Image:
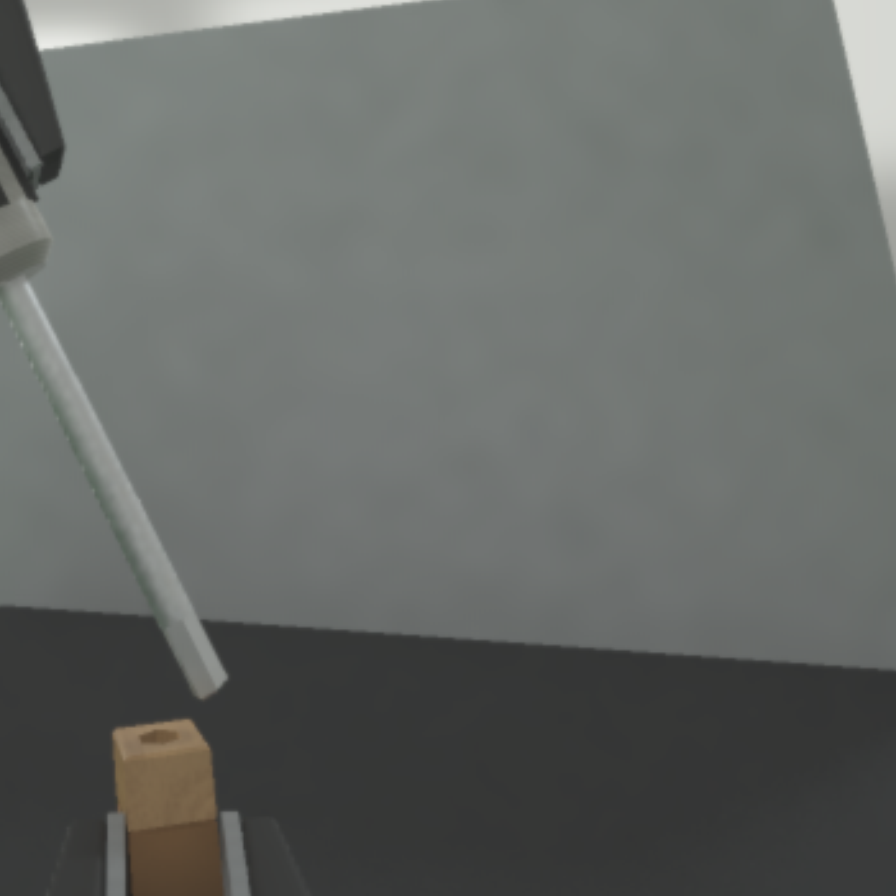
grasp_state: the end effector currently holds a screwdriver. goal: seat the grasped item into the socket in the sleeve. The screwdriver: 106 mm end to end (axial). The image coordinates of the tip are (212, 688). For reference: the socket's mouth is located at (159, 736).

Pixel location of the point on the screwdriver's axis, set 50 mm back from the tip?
(48, 360)

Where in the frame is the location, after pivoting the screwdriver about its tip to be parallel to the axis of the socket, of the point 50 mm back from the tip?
(176, 321)

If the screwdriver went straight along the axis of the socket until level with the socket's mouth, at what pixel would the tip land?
(215, 726)

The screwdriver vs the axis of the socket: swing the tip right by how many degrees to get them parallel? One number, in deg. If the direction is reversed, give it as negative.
-24.5

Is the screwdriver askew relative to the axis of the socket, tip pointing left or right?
Right

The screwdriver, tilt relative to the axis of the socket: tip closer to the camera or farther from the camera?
Farther

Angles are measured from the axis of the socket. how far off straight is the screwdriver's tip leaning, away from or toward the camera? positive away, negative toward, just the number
+3.7°

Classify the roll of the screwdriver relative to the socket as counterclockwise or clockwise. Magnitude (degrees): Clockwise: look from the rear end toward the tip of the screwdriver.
Can't tell exactly from this view: probably between 16.0 degrees clockwise and 15.0 degrees counterclockwise. I'd look again from closer, or from another side.

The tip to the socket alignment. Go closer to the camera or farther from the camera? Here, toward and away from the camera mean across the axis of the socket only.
Closer

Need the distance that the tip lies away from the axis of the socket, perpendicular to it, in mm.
8 mm
